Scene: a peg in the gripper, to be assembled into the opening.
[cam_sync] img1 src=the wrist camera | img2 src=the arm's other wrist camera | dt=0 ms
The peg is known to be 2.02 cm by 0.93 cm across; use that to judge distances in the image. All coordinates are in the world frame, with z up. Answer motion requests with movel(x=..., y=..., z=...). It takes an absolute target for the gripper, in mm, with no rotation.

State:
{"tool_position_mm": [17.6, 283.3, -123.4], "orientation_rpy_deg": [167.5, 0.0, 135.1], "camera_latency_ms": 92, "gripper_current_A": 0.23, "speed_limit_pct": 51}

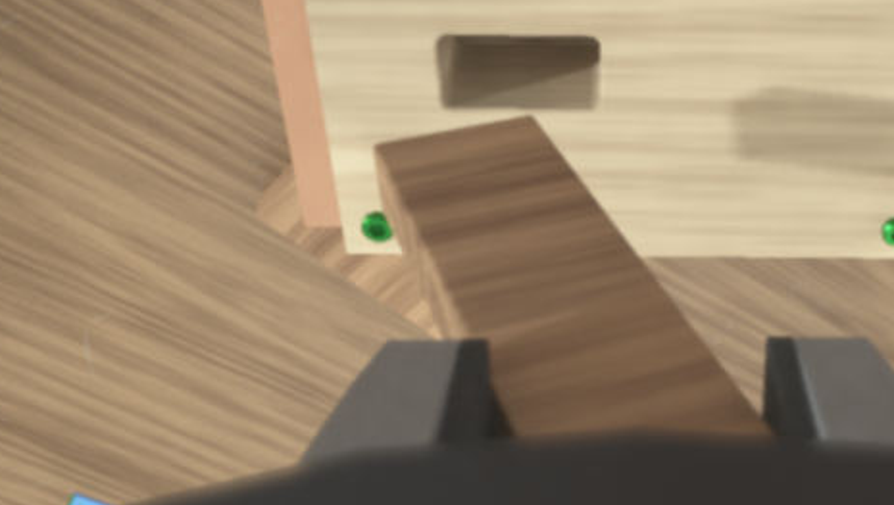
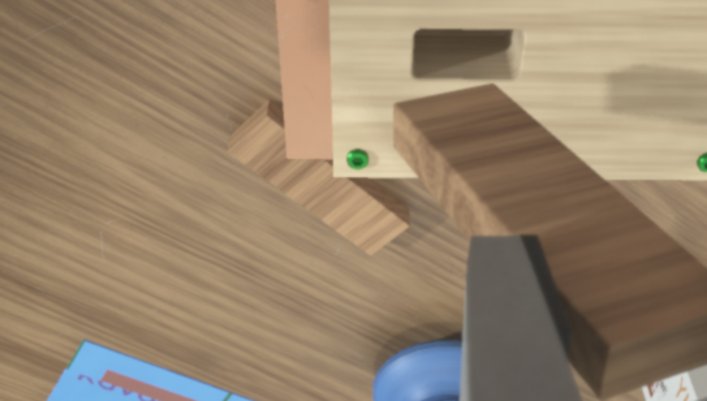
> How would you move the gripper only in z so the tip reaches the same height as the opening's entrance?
movel(x=17.6, y=283.3, z=-146.0)
